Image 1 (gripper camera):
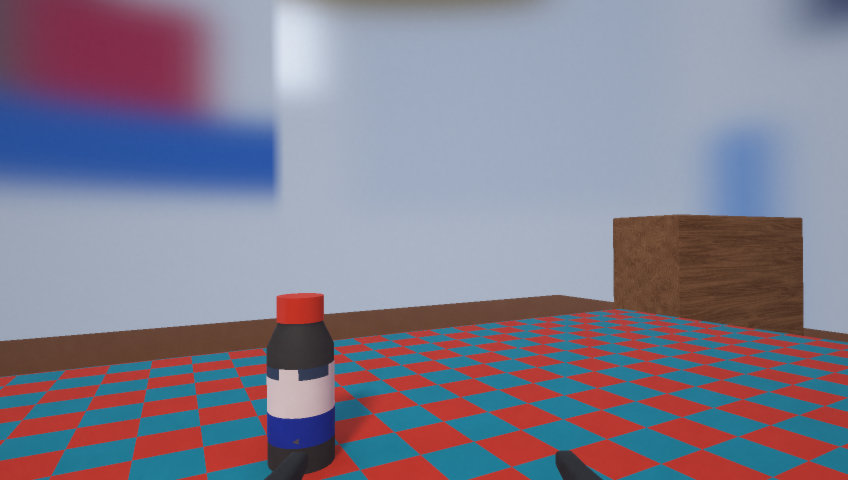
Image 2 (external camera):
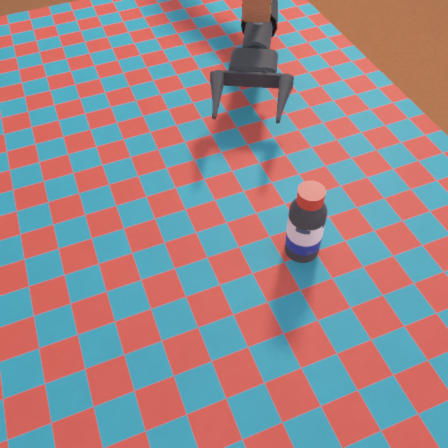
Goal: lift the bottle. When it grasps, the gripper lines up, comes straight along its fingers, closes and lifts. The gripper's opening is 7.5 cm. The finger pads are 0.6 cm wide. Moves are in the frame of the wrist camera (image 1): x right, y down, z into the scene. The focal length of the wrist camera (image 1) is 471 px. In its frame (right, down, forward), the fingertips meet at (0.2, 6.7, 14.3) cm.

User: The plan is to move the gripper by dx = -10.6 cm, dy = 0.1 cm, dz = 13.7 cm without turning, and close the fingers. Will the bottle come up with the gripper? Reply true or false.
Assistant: false

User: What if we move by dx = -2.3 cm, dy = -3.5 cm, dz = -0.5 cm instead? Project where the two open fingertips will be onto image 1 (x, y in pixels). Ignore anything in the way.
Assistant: (227, 349) and (482, 347)
